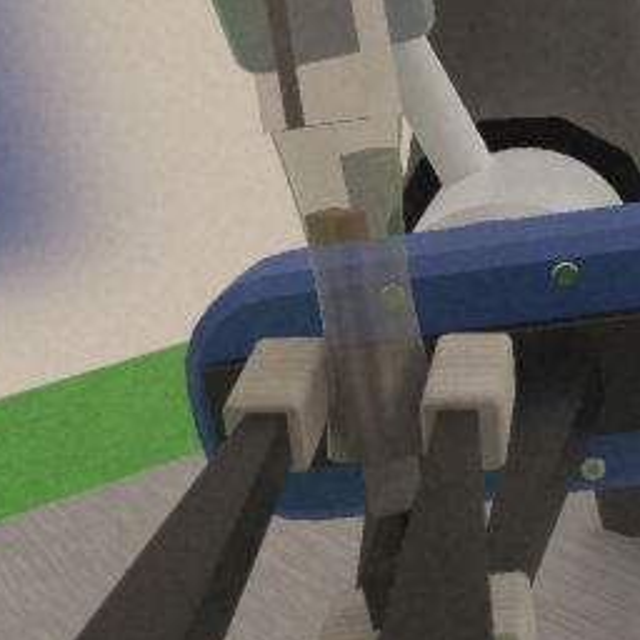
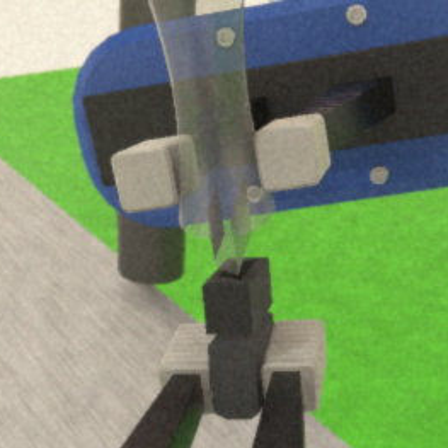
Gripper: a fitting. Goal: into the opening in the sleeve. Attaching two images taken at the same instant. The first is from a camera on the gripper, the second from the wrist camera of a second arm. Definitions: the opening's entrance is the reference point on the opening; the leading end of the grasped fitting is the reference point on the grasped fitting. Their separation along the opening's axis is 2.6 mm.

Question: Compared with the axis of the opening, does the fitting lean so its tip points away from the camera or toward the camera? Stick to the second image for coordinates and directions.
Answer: away
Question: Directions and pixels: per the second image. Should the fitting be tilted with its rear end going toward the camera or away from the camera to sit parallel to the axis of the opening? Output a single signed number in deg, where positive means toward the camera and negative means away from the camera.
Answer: -14
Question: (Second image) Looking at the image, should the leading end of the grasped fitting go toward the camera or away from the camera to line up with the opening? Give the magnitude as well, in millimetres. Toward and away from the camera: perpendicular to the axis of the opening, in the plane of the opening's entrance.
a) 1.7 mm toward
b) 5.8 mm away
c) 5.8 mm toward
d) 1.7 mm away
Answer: d
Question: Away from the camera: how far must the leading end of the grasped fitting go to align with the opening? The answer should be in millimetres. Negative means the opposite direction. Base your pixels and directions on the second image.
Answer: 1.7
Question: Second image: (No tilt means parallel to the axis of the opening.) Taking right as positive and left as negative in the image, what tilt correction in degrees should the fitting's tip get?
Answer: -3°
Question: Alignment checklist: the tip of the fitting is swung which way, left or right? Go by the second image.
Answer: right
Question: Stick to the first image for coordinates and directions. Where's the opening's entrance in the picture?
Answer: [401, 526]
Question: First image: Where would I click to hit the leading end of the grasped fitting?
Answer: [399, 501]
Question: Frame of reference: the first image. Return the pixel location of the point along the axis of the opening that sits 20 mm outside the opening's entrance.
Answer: [368, 383]
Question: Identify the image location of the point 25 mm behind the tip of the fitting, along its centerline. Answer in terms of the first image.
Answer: [366, 302]
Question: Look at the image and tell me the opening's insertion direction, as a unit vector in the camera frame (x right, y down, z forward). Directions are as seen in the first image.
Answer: [0.16, 0.86, 0.48]
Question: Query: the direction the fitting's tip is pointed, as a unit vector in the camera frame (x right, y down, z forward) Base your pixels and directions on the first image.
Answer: [0.14, 0.96, 0.25]
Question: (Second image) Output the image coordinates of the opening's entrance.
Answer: [237, 269]
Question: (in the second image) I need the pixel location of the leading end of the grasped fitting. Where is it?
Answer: [233, 256]
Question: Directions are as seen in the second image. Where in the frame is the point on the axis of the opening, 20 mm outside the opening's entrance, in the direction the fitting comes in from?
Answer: [226, 146]
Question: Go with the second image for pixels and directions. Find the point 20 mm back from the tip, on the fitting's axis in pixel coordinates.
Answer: [216, 137]
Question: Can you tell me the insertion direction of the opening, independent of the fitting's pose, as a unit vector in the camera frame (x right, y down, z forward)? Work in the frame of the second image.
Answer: [0.05, 0.94, 0.35]
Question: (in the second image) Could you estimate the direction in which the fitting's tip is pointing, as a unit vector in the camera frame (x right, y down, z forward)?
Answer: [0.07, 0.82, 0.57]
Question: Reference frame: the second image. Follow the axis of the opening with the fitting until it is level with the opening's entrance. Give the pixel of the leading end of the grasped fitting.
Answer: [234, 271]
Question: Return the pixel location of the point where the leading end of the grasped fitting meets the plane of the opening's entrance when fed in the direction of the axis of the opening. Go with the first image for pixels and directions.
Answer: [403, 519]
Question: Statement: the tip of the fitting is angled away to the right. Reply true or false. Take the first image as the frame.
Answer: false
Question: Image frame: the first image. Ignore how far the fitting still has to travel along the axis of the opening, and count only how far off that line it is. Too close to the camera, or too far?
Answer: Too far.
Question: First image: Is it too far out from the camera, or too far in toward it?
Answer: Too far out from the camera, 1.7 mm.
